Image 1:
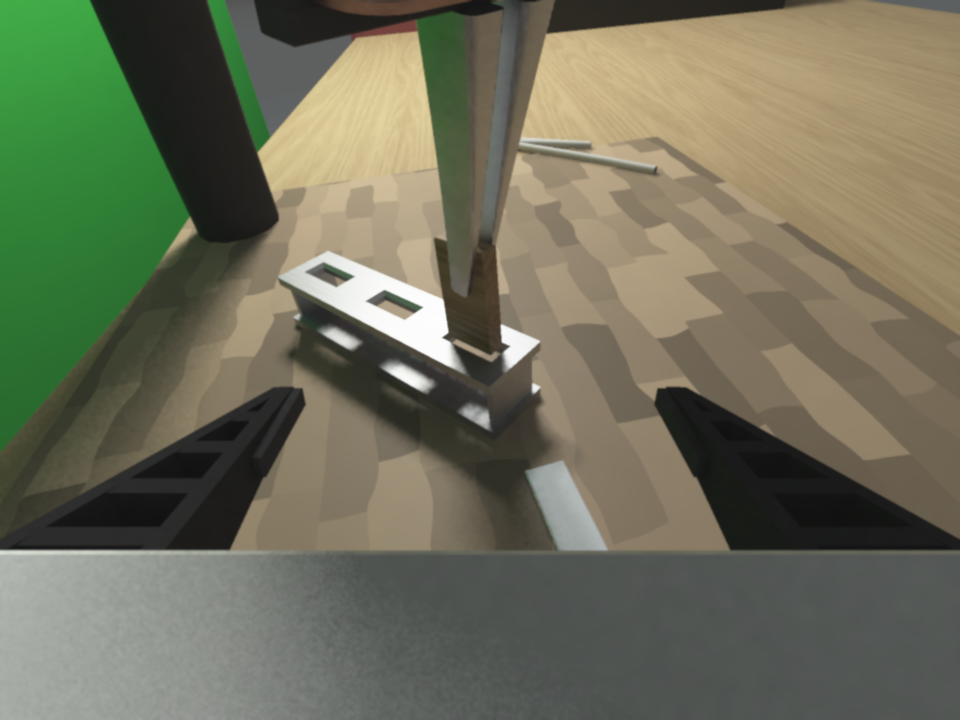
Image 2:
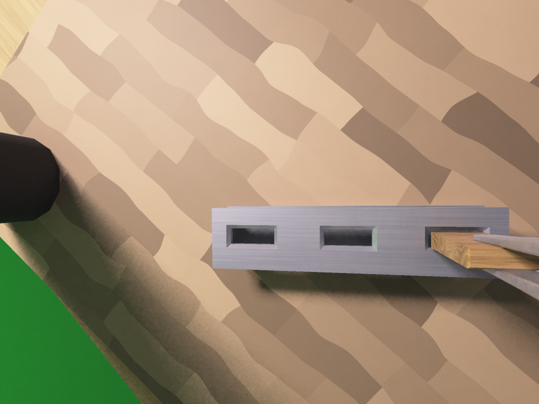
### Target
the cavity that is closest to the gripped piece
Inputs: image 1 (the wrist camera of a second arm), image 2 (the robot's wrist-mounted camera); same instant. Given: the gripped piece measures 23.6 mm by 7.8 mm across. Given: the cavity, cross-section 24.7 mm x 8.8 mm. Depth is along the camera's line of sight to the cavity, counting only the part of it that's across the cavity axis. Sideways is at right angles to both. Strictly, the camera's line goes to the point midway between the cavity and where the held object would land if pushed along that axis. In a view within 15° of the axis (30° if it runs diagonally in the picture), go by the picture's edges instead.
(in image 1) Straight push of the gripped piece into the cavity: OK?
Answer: Yes. It's lined up and straight, so guide it straight in.

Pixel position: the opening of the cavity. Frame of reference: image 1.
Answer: [475, 341]

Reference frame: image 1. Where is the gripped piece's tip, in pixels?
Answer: [475, 341]

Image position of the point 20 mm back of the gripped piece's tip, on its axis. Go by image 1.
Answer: [470, 302]

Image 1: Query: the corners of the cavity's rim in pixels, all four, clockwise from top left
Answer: [447, 337], [460, 326], [504, 346], [491, 358]

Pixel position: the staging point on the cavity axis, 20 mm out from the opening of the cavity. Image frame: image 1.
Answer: [470, 302]

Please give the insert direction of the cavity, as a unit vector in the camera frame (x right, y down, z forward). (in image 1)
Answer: [0.08, 0.76, 0.65]

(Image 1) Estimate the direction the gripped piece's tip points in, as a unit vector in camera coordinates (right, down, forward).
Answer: [0.08, 0.75, 0.65]

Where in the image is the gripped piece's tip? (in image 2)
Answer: [457, 240]

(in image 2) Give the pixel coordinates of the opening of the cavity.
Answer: [456, 240]

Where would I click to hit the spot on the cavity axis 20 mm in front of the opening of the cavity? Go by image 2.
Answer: [473, 246]

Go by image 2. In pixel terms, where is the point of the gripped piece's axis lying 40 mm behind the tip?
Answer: [496, 255]

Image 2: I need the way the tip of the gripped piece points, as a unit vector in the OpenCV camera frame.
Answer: [0.20, -0.02, 0.98]

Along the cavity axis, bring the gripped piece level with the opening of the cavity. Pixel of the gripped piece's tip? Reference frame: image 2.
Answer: [456, 240]

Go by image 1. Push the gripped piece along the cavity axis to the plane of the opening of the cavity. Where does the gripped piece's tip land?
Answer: [475, 341]
